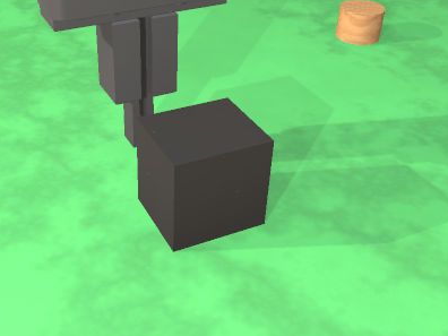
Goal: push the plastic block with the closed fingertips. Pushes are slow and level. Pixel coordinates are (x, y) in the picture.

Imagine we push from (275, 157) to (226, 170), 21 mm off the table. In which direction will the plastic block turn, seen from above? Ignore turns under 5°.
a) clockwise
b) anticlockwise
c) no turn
c
